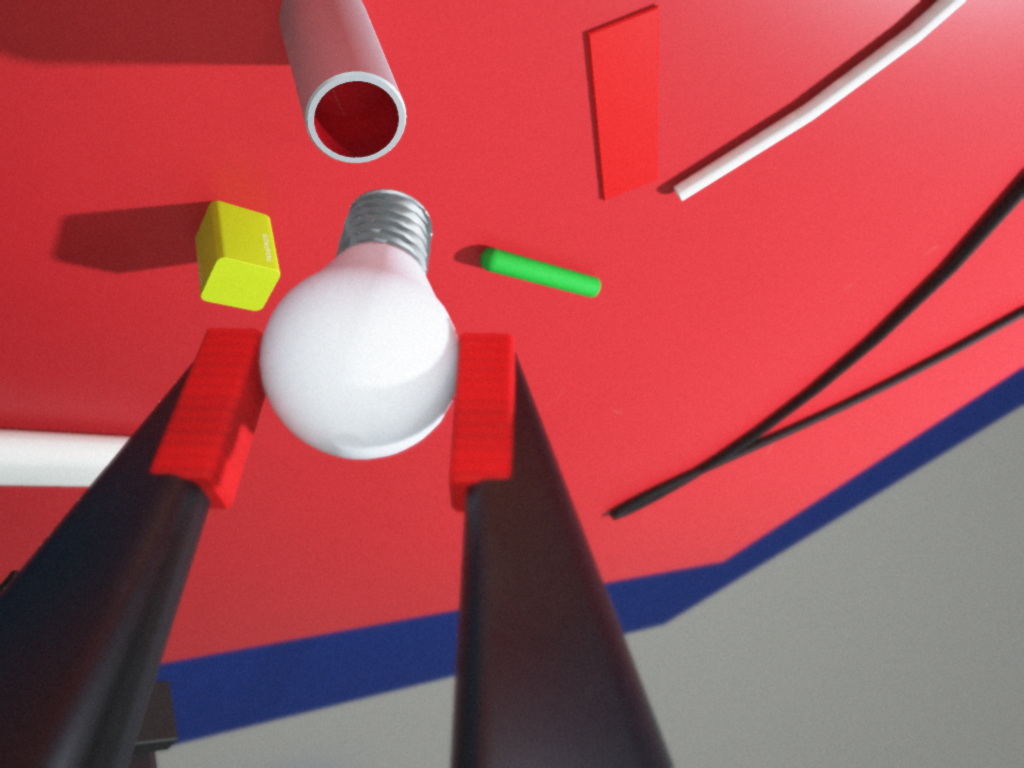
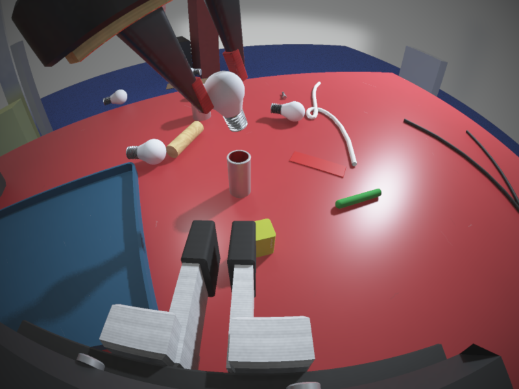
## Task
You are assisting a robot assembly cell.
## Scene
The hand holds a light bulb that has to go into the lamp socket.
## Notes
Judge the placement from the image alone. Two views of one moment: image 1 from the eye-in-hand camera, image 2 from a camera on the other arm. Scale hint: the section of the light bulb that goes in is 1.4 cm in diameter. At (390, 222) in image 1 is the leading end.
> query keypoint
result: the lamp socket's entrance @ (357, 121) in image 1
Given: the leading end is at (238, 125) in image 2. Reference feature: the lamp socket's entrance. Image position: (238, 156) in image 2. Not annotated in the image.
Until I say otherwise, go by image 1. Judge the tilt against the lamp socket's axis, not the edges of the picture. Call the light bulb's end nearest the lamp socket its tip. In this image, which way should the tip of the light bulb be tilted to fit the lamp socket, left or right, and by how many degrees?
Left, 18 degrees
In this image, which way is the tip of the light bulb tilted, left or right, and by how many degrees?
Right, 18 degrees
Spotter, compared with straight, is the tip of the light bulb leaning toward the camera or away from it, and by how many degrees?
Away from the camera, 8°
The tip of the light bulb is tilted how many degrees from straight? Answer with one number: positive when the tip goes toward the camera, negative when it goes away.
-8°
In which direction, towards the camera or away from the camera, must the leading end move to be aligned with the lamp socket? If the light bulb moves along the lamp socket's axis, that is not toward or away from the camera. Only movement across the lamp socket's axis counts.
Towards
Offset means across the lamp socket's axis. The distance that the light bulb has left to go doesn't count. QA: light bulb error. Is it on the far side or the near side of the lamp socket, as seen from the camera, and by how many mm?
Far side, 0.8 mm
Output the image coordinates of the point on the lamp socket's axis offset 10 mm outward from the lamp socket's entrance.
(368, 154)
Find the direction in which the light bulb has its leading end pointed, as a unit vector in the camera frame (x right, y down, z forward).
[0.00, -0.78, 0.63]
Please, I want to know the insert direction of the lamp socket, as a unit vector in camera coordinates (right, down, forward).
[-0.32, -0.79, 0.52]
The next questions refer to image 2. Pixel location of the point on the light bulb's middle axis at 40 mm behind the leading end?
(218, 78)
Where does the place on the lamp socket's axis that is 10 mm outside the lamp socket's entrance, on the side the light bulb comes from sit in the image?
(238, 145)
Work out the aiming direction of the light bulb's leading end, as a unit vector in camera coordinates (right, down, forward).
[0.25, 0.53, 0.81]
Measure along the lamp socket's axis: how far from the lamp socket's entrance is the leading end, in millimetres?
27.3 mm
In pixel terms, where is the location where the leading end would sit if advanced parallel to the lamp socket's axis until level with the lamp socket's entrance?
(239, 156)
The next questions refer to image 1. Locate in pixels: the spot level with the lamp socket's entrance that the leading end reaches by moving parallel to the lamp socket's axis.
(358, 125)
